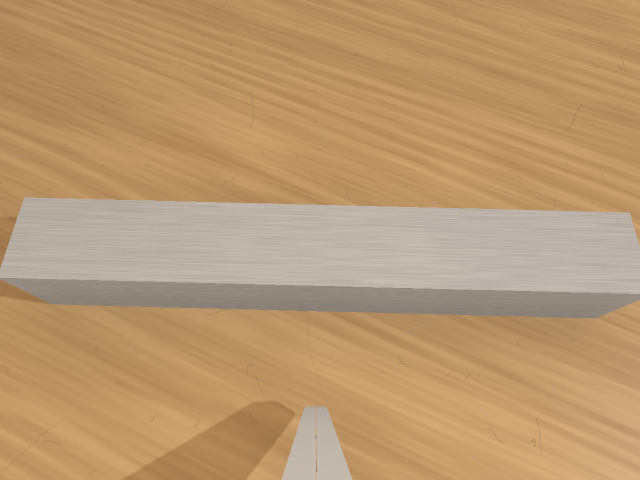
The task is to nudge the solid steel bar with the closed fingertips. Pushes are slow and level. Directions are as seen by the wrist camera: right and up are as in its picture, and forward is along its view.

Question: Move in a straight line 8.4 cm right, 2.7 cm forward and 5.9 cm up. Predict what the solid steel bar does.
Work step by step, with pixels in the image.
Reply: The push goes from (315, 411) to (532, 231).
In the image, it goes mostly right.
The center of mass is at (324, 261). Projected to the push's height, it's at (324, 267).
The push's line passes below the center of mass.
Pushing right, below the center of mass, turns it counterclockwise.
Answer: It slides, and turns counterclockwise by about 15° (seen from above).

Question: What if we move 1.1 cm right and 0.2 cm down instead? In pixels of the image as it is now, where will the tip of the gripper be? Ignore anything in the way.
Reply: (350, 418)

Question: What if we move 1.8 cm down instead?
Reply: (315, 466)

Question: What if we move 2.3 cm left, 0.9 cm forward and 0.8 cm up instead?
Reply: (248, 378)

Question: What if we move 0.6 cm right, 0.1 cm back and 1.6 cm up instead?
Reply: (332, 362)
